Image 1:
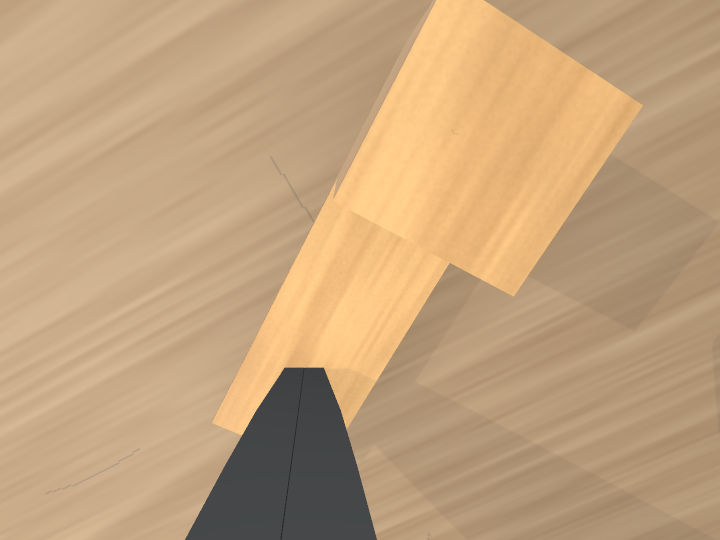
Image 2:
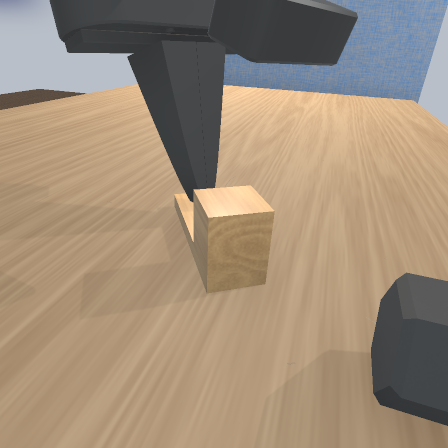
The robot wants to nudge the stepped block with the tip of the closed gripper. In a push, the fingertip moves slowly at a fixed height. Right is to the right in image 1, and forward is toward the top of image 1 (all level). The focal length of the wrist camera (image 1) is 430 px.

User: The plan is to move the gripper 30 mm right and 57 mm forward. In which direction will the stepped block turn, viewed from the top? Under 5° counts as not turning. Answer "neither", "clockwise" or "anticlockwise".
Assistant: neither
